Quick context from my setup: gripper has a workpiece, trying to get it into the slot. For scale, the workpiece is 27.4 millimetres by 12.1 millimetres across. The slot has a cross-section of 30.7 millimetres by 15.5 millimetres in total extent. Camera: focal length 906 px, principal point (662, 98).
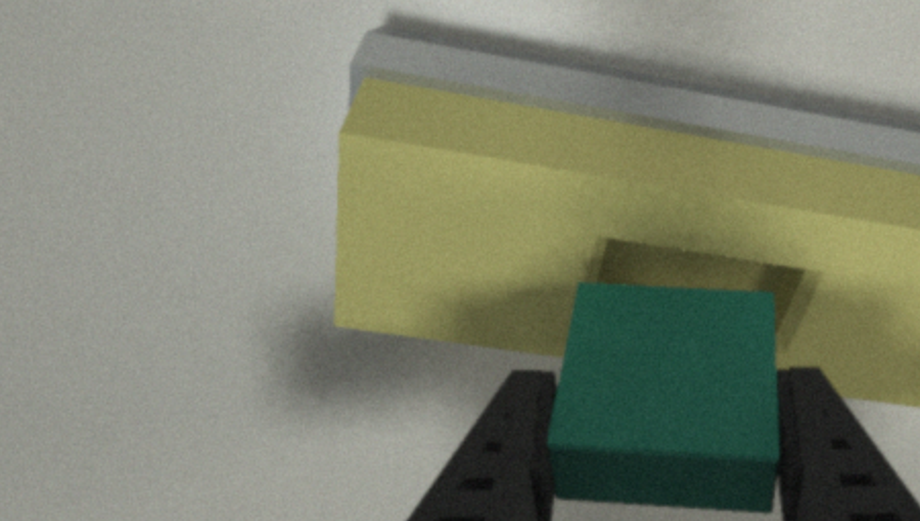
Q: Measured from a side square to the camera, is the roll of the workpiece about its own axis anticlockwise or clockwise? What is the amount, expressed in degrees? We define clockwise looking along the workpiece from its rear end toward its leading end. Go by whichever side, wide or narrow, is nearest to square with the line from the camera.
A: 3.0 degrees anticlockwise
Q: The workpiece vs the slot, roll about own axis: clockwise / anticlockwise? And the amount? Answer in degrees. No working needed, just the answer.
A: 13.2 degrees anticlockwise
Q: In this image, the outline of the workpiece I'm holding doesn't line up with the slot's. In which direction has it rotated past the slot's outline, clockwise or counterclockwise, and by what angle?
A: Counterclockwise, 13.2°.
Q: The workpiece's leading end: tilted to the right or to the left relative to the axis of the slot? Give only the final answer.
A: Right
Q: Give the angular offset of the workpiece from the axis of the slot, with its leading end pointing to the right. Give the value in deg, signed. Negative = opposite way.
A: 4.6
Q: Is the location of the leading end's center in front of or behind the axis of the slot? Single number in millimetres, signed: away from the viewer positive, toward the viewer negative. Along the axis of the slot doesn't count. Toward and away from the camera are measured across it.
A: -5
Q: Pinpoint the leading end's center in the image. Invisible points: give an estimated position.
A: (675, 313)
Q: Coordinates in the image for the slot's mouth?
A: (696, 298)
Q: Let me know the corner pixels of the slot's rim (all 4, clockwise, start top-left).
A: (607, 247), (807, 279), (777, 344), (589, 316)
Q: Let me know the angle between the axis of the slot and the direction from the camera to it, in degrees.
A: 48.2
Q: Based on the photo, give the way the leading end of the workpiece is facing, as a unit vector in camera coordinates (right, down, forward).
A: [0.07, -0.60, 0.80]
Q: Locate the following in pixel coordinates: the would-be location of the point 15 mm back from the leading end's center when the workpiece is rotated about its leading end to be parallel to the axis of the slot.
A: (677, 402)
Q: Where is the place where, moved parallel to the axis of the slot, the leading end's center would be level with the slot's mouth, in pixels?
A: (674, 276)
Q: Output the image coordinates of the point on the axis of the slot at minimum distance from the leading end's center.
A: (698, 335)
